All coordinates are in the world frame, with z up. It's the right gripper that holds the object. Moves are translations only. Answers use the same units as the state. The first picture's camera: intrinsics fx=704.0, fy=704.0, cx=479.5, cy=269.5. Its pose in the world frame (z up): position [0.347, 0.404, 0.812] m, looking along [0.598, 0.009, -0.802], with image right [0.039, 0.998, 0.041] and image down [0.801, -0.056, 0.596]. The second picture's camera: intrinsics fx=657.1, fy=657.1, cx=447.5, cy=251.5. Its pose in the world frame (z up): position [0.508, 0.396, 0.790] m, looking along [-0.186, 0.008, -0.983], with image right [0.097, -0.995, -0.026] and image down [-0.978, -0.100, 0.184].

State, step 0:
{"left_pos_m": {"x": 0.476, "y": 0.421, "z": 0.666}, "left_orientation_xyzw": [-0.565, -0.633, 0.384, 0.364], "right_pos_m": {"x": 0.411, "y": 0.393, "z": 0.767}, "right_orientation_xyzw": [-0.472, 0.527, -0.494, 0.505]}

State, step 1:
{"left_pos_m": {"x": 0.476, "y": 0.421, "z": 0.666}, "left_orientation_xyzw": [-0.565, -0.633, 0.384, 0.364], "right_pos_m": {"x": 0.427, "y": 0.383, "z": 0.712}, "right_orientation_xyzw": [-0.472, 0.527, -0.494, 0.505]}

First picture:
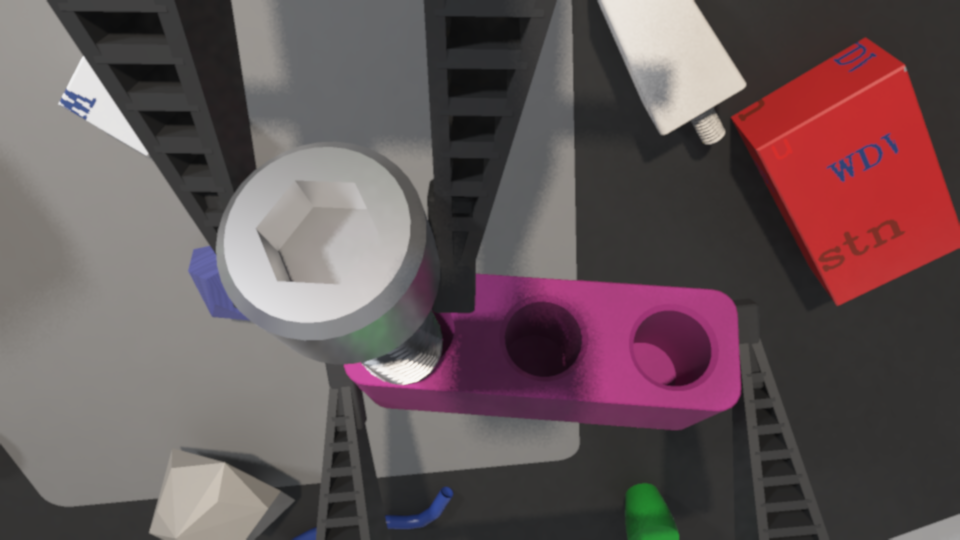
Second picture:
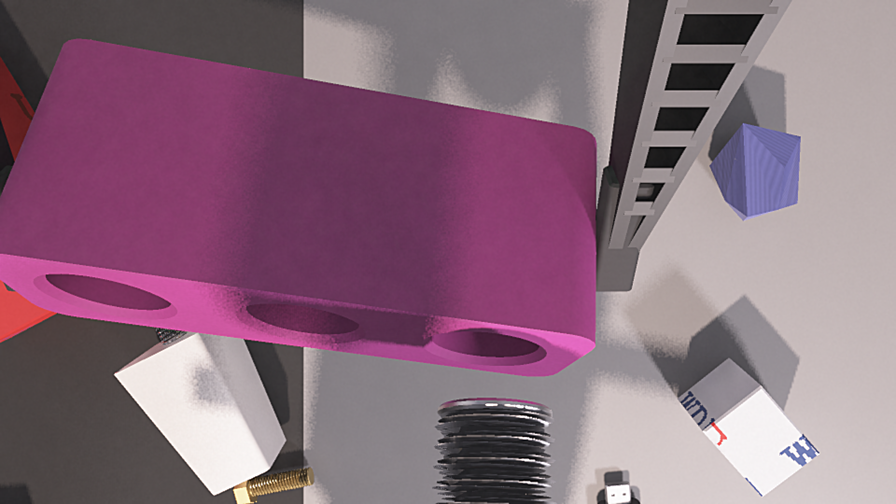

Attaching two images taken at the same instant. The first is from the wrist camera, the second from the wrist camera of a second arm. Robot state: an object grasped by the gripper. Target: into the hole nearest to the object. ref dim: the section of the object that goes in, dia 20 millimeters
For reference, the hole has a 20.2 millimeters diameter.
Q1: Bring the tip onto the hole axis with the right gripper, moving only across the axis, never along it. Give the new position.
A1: {"x": 0.423, "y": 0.385, "z": 0.706}
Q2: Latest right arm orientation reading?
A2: [-0.472, 0.527, -0.494, 0.505]
